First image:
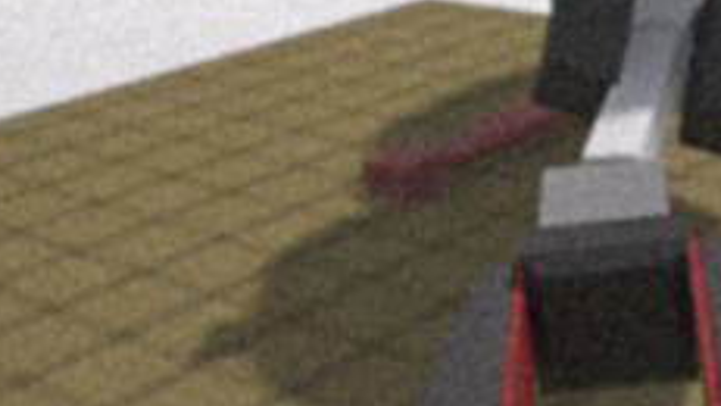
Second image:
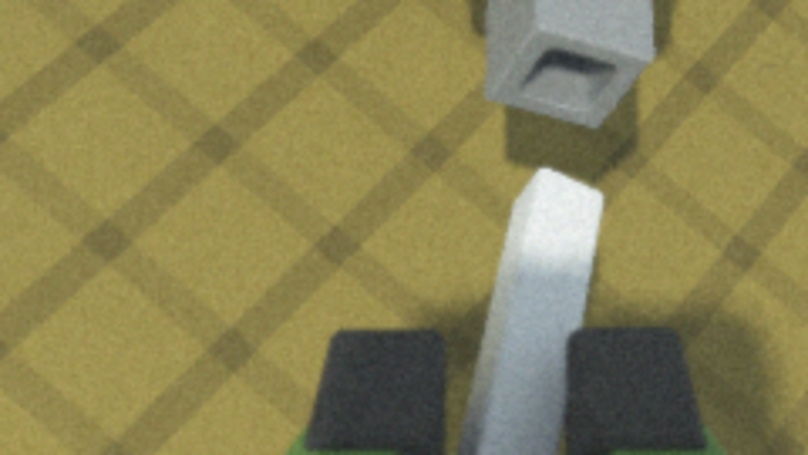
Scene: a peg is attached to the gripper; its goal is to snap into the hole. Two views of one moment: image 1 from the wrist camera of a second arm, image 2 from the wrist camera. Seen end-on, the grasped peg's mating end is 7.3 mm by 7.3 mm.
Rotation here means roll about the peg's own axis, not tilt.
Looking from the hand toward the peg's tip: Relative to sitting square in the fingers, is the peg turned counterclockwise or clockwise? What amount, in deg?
Clockwise, 25.1 deg
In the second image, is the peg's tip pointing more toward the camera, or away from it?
Away
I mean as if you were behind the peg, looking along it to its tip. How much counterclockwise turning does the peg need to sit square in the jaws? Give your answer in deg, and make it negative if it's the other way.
25.1
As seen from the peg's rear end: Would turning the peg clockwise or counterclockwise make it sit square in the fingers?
Counterclockwise
